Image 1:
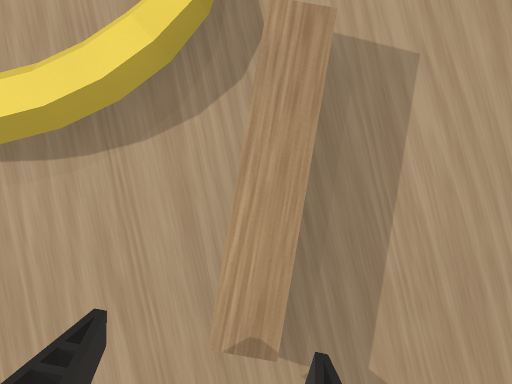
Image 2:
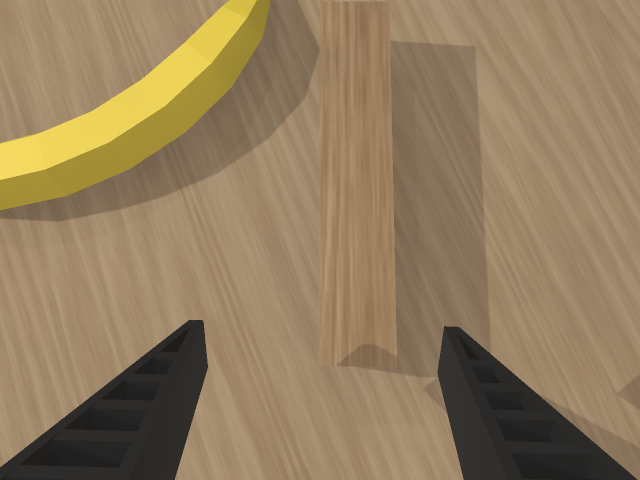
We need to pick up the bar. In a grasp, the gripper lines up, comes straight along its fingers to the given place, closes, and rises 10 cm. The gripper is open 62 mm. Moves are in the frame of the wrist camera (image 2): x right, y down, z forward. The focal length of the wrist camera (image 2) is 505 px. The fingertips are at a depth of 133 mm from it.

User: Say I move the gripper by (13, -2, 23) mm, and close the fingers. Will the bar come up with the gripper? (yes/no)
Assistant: no
